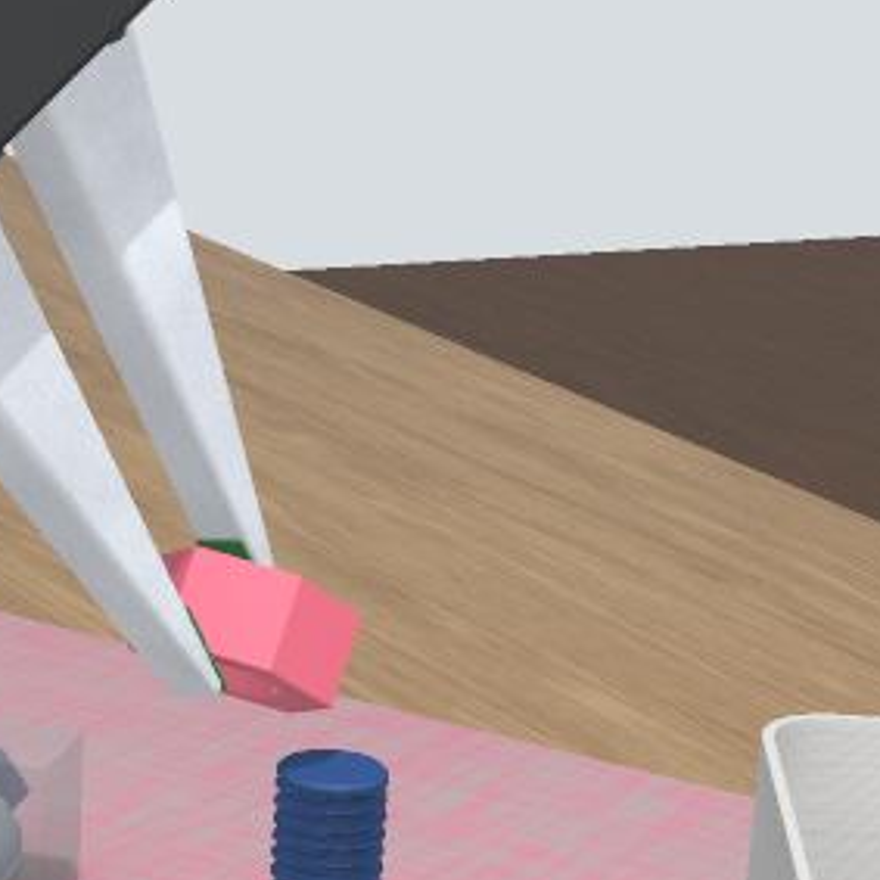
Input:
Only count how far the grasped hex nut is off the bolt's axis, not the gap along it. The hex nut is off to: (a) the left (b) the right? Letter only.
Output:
a

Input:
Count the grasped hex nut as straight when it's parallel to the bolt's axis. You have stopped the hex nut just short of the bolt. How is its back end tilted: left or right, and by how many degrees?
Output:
Right, 15.2°

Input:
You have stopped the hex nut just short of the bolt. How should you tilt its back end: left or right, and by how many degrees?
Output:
Left, 15.2°

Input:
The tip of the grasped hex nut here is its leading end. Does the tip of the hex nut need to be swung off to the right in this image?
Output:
Yes.

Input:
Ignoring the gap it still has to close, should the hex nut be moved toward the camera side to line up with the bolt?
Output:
Yes

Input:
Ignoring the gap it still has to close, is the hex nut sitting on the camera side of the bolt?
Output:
No

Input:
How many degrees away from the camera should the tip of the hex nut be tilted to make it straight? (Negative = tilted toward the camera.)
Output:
29.5°

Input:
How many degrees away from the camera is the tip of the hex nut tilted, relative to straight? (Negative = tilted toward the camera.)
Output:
-29.5°

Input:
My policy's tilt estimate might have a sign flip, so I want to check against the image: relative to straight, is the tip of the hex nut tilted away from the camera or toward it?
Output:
The tip is tilted toward the camera.
